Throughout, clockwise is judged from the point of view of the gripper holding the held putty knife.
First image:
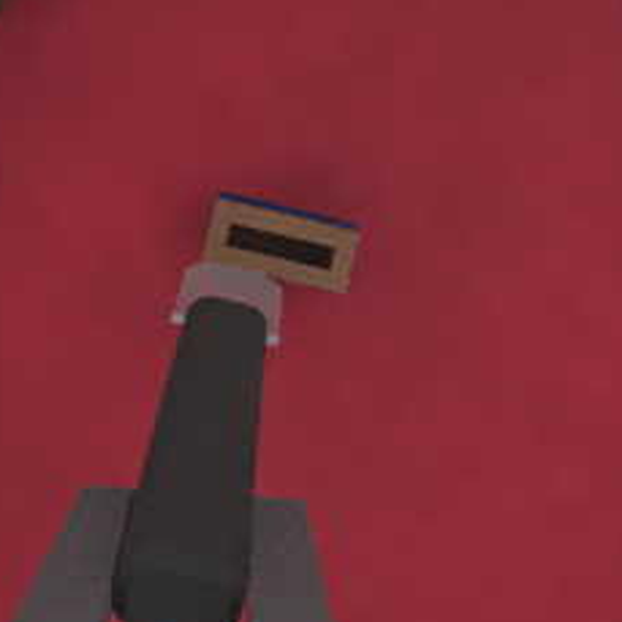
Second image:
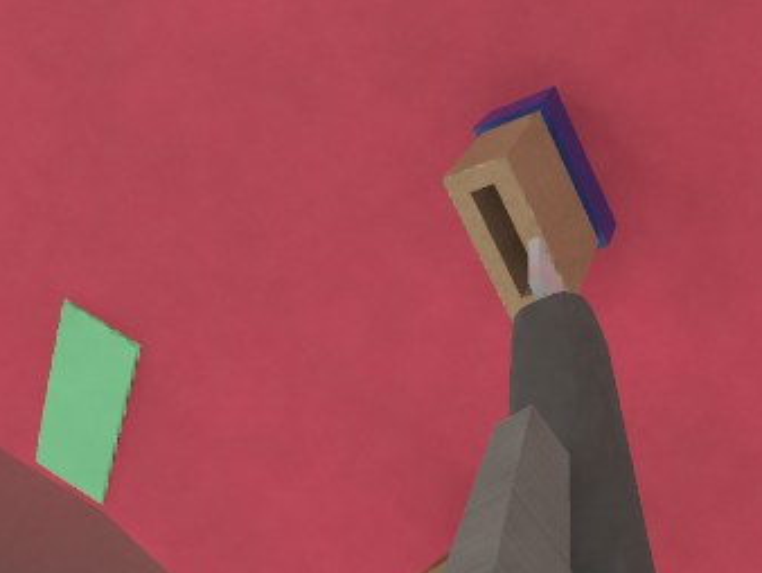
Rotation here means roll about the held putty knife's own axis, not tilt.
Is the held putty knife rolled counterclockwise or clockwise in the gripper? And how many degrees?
10 degrees clockwise
